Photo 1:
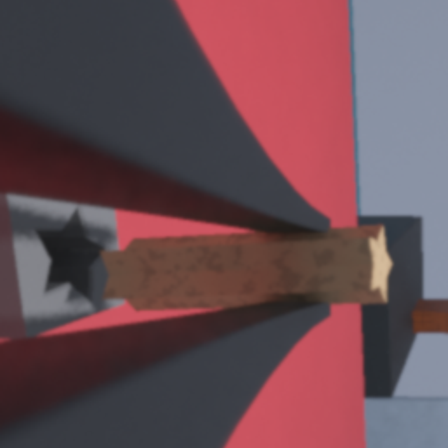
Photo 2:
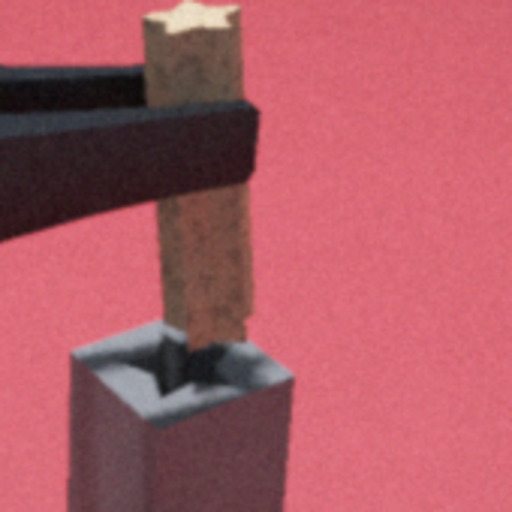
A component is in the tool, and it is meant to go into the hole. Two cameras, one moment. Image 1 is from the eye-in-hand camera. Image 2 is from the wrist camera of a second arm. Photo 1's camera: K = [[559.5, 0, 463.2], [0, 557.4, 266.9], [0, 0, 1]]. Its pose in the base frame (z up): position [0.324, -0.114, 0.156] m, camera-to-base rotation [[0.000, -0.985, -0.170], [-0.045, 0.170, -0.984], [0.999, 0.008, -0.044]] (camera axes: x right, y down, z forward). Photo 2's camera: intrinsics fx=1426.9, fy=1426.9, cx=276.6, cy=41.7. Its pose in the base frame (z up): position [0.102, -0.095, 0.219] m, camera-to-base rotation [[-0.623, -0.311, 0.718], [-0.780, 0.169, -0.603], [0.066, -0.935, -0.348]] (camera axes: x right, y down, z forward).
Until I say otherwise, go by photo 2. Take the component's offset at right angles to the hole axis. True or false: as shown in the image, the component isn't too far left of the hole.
True
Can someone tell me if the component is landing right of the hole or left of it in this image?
It's landing right of it.
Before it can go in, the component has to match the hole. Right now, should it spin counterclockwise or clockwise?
counterclockwise
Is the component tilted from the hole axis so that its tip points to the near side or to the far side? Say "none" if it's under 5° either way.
none
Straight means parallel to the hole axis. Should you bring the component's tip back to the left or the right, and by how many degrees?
The left, 6°
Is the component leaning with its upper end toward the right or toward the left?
Its upper end is leaning toward the left.
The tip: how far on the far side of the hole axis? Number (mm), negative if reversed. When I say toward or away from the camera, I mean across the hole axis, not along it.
-2.4
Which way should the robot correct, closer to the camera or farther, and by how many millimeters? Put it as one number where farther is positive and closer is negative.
+2.4 mm
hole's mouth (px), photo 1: (74, 255)
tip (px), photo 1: (125, 275)
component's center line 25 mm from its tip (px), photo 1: (218, 270)
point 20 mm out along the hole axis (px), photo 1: (153, 256)
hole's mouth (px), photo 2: (181, 362)
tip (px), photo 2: (211, 326)
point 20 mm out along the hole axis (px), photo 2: (185, 277)
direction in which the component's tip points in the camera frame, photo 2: [0.04, 0.94, 0.35]
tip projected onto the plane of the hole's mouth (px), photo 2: (209, 370)
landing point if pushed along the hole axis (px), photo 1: (85, 274)
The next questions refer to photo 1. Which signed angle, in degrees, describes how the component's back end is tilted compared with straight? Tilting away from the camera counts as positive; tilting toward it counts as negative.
-5°
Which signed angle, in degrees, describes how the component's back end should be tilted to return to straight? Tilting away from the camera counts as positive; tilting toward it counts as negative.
+5°
